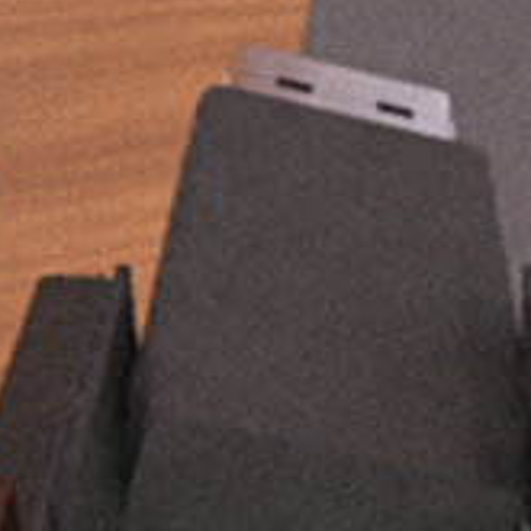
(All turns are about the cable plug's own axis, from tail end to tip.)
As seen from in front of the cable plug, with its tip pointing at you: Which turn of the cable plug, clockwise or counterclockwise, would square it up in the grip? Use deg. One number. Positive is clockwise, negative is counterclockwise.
17
